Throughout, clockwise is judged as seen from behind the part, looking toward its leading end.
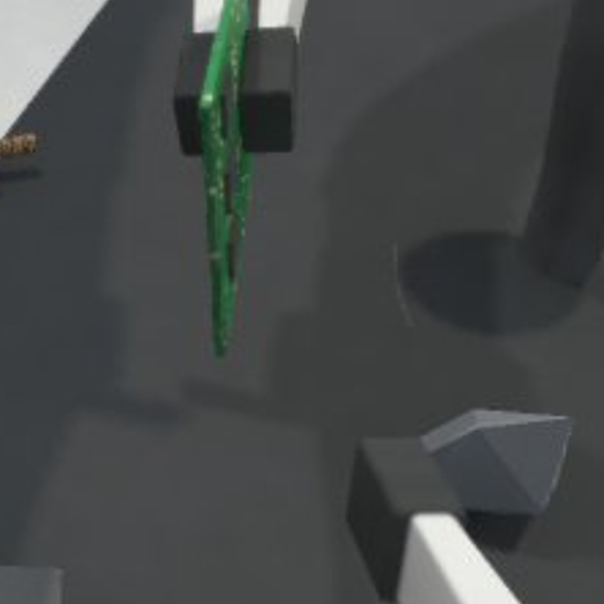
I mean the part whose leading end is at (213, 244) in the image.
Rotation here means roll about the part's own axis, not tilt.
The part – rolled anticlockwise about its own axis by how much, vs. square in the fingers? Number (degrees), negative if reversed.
2
